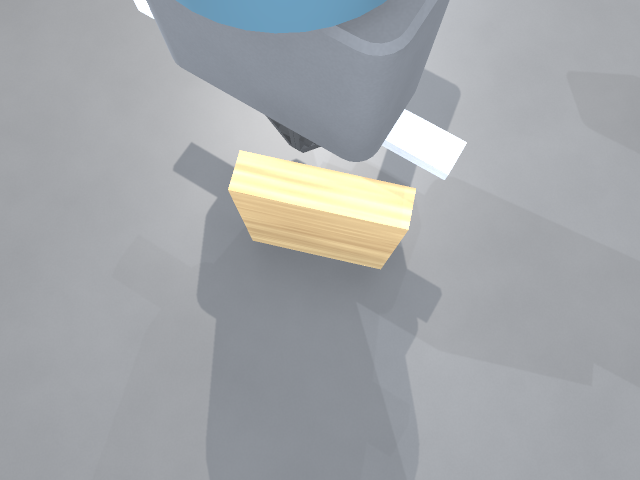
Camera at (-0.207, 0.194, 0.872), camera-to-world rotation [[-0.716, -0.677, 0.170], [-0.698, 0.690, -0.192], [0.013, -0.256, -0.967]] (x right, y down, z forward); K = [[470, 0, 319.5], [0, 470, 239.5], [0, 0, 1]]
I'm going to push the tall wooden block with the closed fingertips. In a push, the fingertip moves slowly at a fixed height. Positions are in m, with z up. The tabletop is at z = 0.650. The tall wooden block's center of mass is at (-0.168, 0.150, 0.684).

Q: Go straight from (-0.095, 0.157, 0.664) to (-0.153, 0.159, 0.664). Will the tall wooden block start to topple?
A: No
